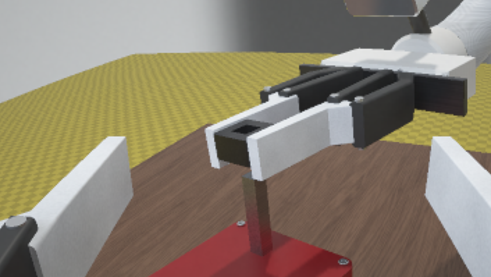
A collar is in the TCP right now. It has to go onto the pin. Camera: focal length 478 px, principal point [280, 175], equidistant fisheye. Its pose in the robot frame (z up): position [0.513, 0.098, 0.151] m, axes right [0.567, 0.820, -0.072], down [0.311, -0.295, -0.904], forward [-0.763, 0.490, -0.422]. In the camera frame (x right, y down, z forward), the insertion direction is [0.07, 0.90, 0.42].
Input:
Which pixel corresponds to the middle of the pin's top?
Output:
[253, 174]

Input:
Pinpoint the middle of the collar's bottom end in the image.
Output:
[249, 155]

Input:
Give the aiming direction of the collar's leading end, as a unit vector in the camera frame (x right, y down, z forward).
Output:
[0.12, 0.91, 0.41]

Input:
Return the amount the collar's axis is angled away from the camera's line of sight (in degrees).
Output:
69°

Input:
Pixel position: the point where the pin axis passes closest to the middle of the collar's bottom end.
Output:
[251, 154]

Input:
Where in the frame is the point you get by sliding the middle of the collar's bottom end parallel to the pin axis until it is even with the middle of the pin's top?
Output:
[252, 176]

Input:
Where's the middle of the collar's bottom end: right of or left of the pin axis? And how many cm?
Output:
left, 0.07 cm

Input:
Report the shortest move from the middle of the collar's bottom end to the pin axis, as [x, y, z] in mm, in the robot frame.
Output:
[-0.7, 1.2, 0.0]

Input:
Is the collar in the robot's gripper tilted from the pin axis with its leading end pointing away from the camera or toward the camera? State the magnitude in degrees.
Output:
toward, 1°

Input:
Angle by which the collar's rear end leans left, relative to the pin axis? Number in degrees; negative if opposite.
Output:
2

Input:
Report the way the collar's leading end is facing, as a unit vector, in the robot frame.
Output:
[0.03, 0.03, -1.00]

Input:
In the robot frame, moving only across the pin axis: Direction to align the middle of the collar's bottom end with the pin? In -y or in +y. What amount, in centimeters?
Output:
+y, 0.12 cm
